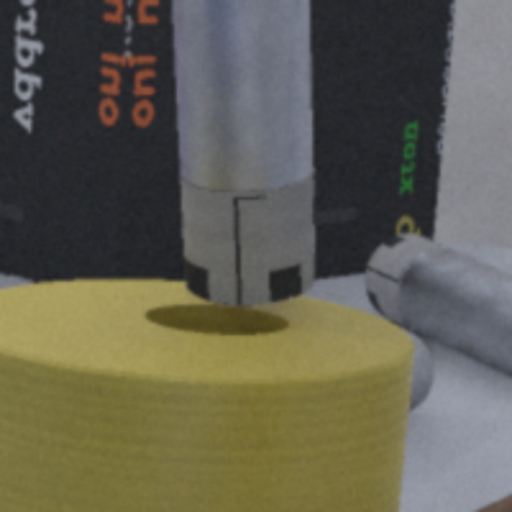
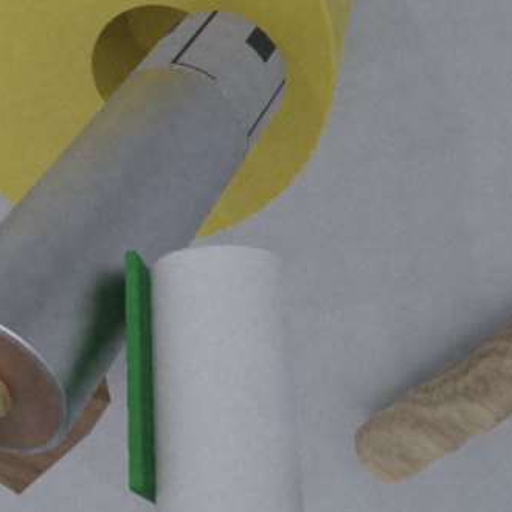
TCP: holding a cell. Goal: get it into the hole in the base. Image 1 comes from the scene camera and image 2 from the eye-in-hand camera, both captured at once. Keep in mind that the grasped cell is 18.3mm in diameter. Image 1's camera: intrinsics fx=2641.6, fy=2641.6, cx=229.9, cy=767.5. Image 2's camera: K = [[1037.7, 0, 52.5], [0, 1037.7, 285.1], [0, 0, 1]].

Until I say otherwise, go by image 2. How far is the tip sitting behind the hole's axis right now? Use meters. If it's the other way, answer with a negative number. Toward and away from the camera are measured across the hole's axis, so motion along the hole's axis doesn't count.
-0.0056
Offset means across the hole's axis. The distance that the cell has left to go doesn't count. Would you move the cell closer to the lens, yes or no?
No
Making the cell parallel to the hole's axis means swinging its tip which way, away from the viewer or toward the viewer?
Away
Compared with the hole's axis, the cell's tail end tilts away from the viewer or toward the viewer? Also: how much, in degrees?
4.8 degrees away
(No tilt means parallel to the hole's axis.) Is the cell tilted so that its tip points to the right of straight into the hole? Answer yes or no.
yes
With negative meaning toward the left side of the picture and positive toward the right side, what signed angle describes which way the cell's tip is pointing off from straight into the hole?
+9.1°
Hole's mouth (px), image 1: (217, 319)
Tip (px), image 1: (250, 284)
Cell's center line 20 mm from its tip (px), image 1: (245, 145)
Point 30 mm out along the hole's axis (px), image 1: (231, 97)
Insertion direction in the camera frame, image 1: [-0.06, 0.93, 0.36]
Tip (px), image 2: (221, 72)
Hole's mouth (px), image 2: (159, 71)
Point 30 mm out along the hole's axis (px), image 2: (105, 185)
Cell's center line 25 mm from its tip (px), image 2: (149, 167)
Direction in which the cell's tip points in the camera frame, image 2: [0.46, -0.60, 0.66]
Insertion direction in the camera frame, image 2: [0.29, -0.61, 0.73]
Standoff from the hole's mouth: 0.0034 m
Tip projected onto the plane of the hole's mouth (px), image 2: (225, 60)
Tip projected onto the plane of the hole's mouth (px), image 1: (249, 308)
